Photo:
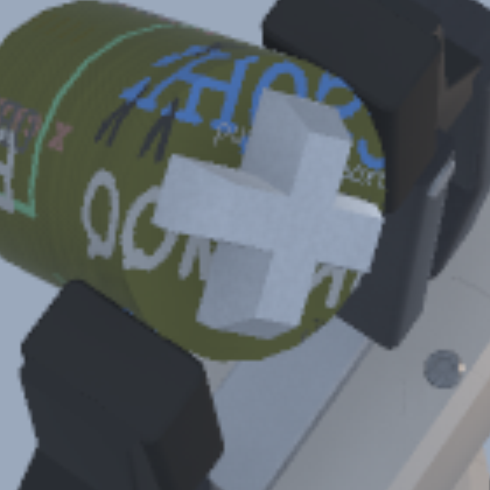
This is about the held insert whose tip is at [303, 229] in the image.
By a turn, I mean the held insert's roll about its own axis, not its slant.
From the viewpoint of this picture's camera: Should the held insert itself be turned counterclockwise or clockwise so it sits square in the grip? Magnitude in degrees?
clockwise, 26 deg
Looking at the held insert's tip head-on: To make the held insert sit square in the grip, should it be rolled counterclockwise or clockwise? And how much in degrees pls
clockwise, 26 deg
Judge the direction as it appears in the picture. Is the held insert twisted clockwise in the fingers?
no
